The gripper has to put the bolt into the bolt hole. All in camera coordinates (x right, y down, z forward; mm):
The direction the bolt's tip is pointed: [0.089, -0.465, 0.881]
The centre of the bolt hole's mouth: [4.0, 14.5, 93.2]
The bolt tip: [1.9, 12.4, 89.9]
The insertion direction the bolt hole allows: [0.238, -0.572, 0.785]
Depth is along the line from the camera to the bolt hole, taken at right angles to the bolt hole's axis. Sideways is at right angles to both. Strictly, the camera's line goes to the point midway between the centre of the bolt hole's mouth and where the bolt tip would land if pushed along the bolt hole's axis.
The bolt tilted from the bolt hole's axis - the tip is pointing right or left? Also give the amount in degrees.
Left, 7°
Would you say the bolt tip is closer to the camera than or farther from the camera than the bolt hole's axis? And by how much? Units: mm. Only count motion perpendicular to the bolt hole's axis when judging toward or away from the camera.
Closer, 3 mm
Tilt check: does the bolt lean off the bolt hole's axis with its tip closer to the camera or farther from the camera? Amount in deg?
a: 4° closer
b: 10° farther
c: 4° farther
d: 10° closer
b
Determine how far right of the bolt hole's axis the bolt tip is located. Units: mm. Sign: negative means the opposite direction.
-2
